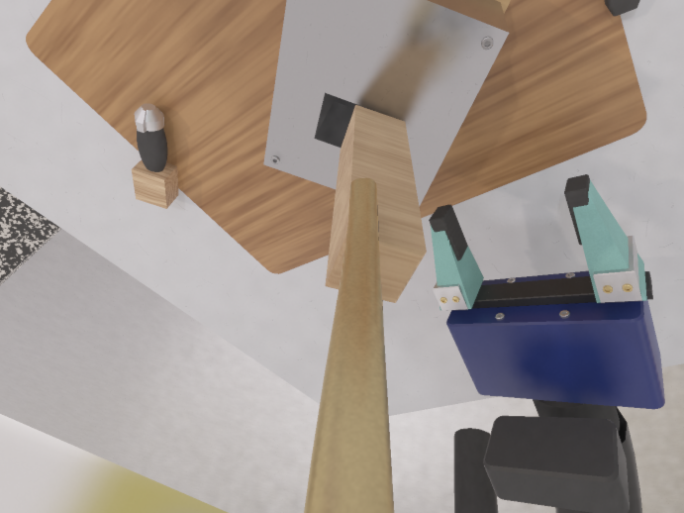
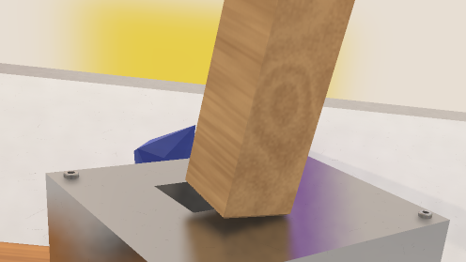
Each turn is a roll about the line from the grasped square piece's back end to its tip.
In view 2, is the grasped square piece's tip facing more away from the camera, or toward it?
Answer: away
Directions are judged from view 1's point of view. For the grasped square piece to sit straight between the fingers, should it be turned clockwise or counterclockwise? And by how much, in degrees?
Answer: counterclockwise, 23°
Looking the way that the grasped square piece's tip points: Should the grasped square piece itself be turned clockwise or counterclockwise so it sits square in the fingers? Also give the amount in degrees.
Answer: counterclockwise, 23°
